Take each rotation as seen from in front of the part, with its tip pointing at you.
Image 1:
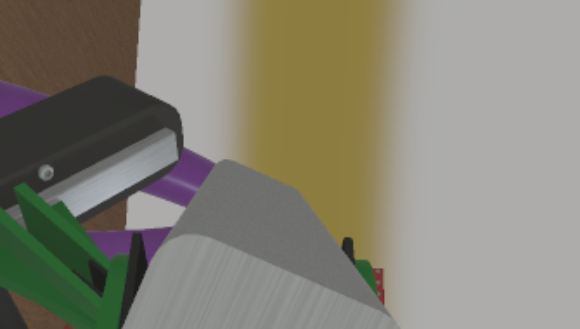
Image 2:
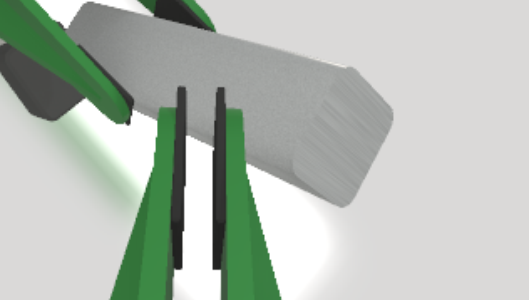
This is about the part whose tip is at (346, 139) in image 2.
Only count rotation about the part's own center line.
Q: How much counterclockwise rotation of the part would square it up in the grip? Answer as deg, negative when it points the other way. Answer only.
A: -22

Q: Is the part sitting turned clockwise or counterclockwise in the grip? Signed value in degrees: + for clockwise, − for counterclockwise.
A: -22
